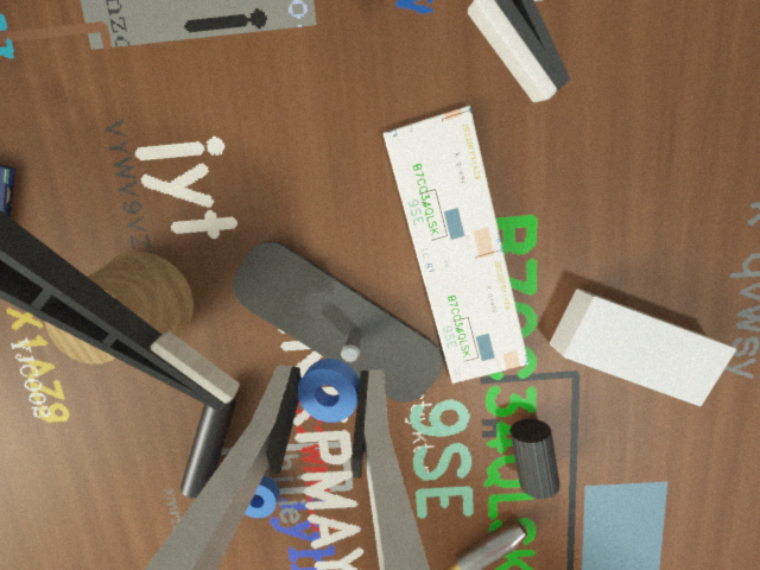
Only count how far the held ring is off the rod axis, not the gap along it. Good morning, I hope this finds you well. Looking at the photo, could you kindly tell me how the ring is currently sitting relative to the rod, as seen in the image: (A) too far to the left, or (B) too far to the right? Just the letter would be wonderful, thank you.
A

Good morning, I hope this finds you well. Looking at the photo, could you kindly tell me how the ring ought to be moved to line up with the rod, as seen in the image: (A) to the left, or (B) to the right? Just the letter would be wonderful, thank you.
B

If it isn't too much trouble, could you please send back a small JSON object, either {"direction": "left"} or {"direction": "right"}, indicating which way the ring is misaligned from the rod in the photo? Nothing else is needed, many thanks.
{"direction": "left"}

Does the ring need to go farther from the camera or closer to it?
Closer to the camera, by 1 mm.

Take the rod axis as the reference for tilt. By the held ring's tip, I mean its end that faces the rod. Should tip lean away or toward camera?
away

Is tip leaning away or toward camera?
toward

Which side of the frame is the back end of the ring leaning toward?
Left

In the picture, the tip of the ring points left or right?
right

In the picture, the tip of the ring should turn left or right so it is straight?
left
